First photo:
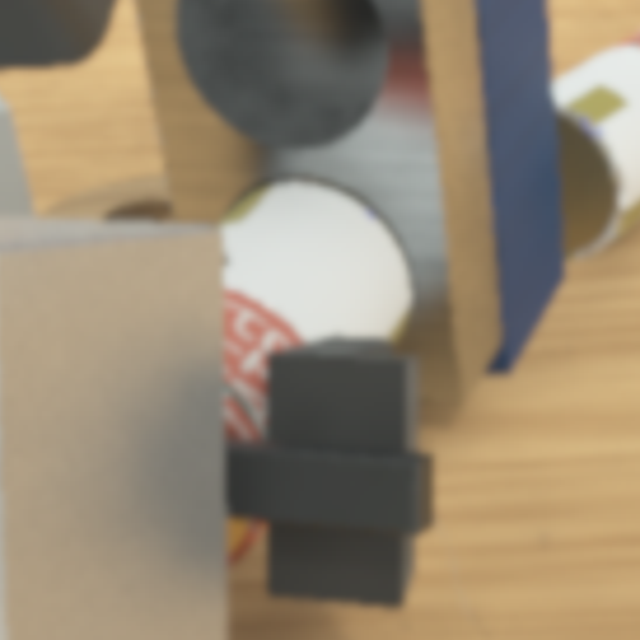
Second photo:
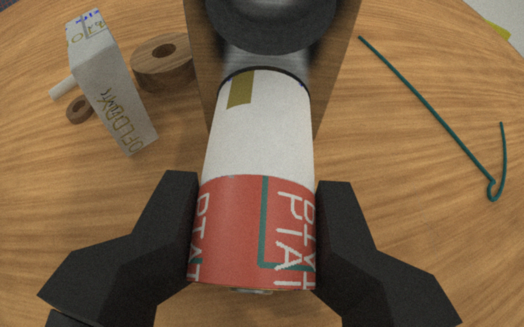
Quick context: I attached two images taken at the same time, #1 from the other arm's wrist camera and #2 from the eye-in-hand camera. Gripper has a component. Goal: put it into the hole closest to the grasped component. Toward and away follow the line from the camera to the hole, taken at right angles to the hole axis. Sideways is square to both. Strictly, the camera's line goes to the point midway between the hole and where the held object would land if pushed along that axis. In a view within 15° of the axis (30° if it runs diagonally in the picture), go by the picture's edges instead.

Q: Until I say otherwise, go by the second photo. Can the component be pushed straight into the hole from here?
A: Yes. It's lined up and straight, so slide it straight in.
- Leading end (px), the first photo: [313, 278]
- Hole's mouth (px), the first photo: [313, 274]
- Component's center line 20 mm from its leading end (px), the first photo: [265, 335]
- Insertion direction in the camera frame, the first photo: [0.26, -0.52, 0.82]
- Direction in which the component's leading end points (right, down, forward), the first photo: [0.27, -0.53, 0.81]
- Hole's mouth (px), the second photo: [263, 102]
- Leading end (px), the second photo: [263, 104]
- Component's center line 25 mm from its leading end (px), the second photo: [259, 165]
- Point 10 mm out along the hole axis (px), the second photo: [261, 124]
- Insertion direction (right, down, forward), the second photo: [0.05, -0.87, 0.50]
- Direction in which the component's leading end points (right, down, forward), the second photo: [0.06, -0.87, 0.48]
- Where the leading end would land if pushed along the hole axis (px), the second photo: [263, 103]
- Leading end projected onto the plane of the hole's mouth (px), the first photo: [314, 277]
